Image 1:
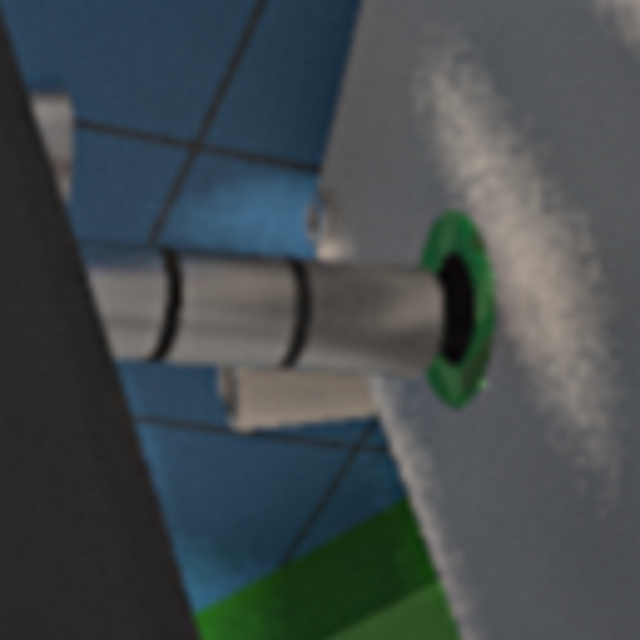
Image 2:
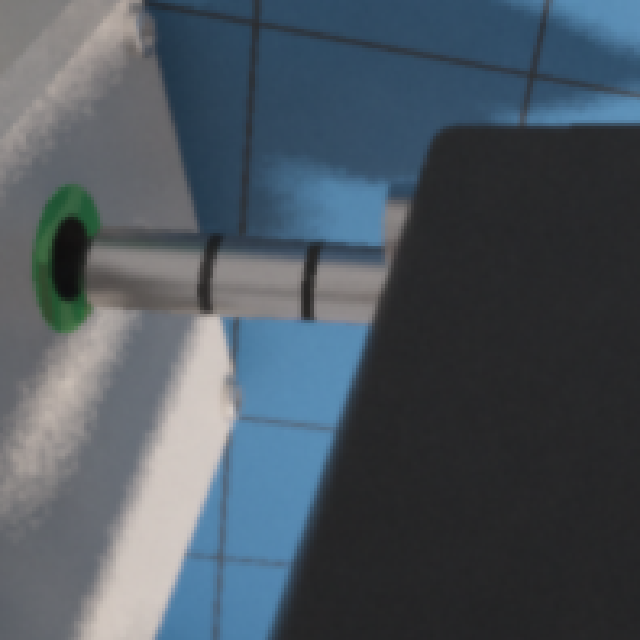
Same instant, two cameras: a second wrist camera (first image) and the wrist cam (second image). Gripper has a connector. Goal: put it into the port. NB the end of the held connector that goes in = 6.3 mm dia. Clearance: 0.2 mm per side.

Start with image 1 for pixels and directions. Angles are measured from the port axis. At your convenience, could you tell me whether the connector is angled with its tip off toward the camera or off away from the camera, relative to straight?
Away
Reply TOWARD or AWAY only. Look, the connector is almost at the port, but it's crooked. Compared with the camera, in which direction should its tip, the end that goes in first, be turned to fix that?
TOWARD
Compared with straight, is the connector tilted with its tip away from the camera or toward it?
It's tilted with its tip away from the camera.
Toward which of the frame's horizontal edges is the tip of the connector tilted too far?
Toward the bottom edge
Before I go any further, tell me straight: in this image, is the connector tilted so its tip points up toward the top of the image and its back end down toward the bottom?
No
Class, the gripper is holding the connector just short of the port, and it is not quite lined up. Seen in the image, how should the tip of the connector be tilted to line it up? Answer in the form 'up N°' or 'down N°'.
up 5°
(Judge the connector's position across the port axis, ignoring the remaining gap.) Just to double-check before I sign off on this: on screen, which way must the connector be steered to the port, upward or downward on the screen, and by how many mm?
Upward, 0.7 mm
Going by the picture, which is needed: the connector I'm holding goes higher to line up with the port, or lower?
higher
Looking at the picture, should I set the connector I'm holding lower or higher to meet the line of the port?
higher
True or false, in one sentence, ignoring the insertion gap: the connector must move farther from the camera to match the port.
True, it must move farther from the camera.
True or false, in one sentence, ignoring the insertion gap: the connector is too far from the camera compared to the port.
False, it is not too far from the camera.
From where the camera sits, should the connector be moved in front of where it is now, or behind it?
behind
